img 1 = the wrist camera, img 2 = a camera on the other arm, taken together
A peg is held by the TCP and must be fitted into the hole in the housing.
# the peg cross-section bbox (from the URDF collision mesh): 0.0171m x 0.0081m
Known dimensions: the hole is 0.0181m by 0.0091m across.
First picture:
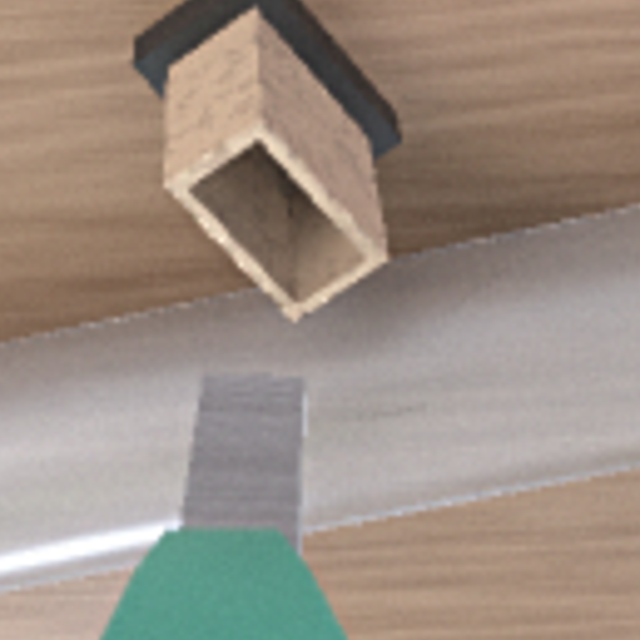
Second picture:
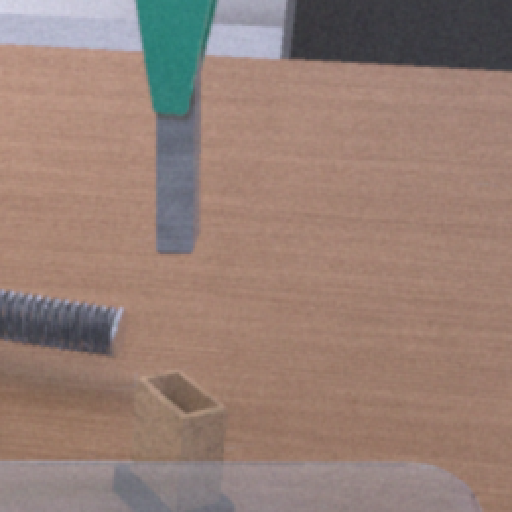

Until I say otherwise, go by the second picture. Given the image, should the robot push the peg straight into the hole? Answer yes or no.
No. Swing the peg's tail end 4° to the right and 7° nearer to the camera, pivoting on its leading end. Turn it 38° anticlockwise, as seen from its tail end. Move the peg 3.5 mm to the right. Then slide it straight in.
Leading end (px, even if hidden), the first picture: (254, 461)
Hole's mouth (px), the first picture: (278, 224)
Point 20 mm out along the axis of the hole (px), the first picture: (287, 341)
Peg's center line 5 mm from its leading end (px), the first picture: (250, 496)
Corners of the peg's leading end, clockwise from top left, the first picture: (213, 377), (294, 380), (292, 541), (215, 538)
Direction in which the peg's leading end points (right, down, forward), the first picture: [0.09, -0.38, 0.92]
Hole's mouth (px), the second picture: (181, 392)
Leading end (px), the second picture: (178, 245)
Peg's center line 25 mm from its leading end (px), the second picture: (178, 133)
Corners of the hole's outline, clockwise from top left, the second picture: (145, 379), (177, 372), (219, 405), (185, 413)
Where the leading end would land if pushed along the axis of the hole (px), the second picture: (166, 390)
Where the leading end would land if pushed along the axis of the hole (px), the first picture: (243, 224)
